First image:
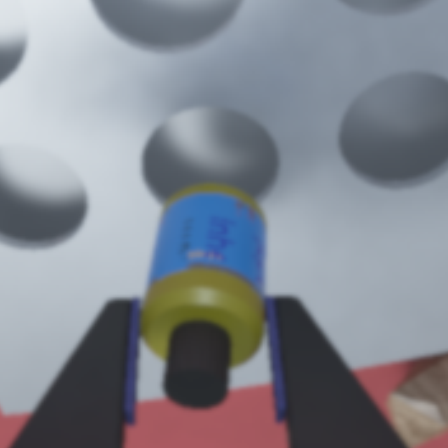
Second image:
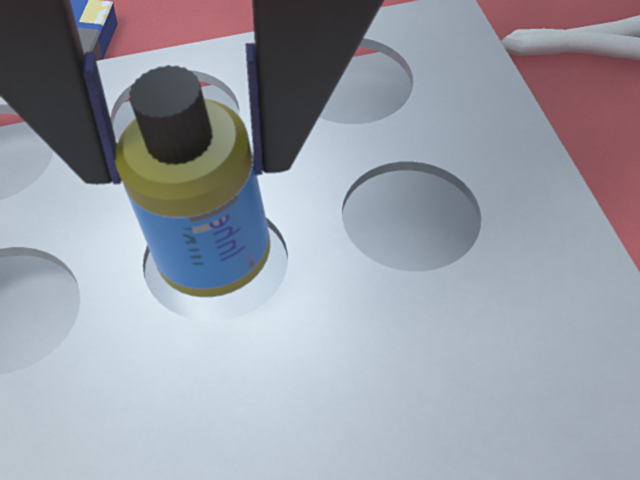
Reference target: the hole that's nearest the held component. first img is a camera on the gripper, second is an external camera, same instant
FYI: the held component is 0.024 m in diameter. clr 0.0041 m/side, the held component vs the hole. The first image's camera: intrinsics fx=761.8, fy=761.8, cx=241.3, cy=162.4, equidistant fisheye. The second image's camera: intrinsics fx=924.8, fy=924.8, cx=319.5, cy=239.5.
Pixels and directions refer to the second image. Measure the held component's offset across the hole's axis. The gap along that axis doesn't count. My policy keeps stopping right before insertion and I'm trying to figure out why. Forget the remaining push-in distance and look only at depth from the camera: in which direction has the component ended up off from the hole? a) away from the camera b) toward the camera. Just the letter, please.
b
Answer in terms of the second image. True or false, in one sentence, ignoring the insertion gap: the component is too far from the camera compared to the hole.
False, it is not too far from the camera.
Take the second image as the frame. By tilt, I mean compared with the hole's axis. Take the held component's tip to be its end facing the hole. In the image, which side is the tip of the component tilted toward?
Right
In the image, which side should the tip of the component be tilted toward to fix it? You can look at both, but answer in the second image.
Left
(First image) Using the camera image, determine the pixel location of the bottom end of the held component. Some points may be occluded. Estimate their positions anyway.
(213, 221)
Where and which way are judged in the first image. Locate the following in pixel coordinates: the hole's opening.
(210, 167)
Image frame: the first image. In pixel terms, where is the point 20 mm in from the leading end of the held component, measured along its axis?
(206, 283)
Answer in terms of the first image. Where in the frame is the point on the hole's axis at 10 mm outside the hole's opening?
(211, 193)
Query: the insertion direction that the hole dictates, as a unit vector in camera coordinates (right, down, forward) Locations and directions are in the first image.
[-0.05, -0.57, 0.82]
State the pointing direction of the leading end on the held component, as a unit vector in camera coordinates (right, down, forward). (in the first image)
[0.04, -0.57, 0.82]
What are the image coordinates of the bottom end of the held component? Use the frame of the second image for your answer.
(214, 253)
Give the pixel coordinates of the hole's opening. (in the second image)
(215, 259)
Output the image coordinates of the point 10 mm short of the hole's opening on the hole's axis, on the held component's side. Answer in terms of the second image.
(211, 232)
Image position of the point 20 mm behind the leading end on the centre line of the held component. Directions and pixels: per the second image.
(196, 193)
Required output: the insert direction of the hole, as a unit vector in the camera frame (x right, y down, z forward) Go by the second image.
[-0.01, 0.59, 0.81]
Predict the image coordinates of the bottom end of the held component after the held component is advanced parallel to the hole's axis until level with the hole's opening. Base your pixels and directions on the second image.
(218, 284)
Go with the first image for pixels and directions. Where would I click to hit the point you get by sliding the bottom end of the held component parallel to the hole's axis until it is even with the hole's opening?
(212, 190)
